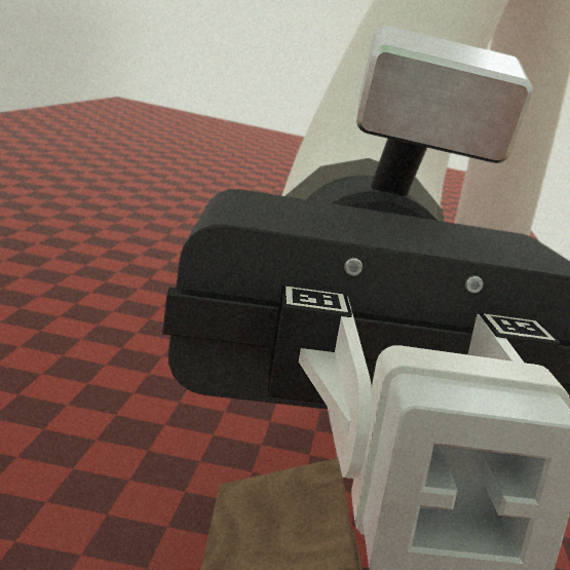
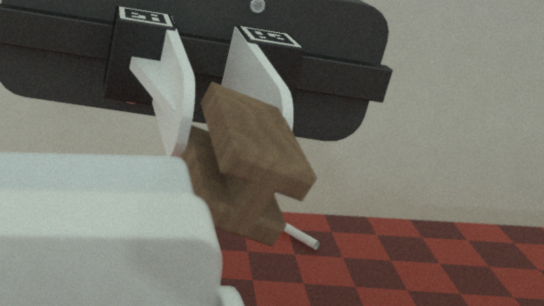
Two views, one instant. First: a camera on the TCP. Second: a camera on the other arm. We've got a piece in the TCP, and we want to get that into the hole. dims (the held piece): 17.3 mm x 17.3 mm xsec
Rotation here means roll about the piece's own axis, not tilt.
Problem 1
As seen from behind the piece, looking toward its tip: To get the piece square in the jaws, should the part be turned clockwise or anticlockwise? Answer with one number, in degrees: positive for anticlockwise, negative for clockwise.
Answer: -14
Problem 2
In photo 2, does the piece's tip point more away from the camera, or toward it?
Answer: Toward
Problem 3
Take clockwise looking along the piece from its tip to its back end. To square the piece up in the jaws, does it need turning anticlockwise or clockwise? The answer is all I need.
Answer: Anticlockwise
